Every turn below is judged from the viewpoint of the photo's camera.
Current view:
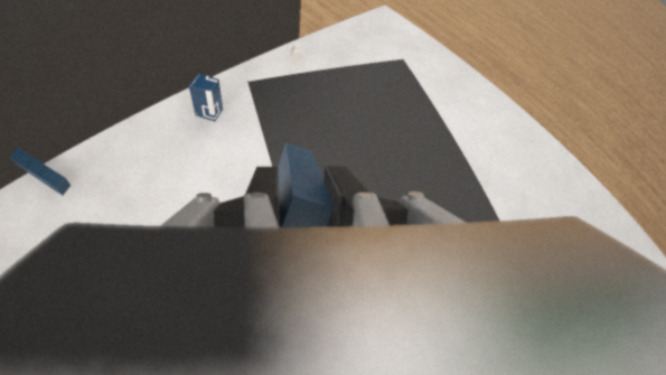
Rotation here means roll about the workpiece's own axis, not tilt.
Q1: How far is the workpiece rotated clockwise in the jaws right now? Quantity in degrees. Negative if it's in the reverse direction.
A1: 17.8
